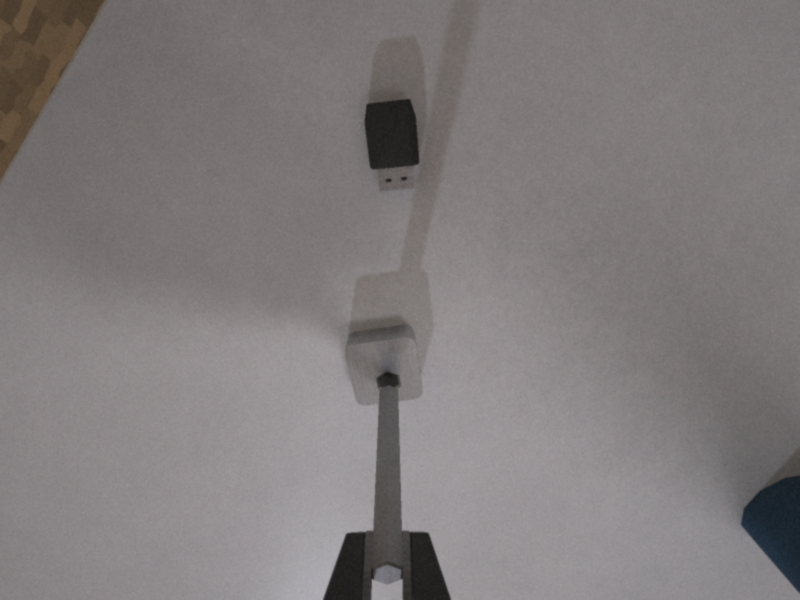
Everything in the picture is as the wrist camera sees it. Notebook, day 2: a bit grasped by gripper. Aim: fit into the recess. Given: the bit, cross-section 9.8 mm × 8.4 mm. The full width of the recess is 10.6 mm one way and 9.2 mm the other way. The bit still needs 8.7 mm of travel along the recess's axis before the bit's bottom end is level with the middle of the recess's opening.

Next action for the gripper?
Roll the bit 9.4° anticlockwise, as seen from its back end. Then push it straight in.
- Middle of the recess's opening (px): (388, 382)
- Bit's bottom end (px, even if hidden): (388, 393)
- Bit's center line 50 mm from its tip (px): (388, 483)
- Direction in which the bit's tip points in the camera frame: [-0.02, -0.40, 0.92]
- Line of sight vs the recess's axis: 35.0°
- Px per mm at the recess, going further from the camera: 1.8
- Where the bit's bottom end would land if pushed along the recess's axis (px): (388, 382)
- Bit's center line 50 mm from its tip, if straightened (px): (388, 483)
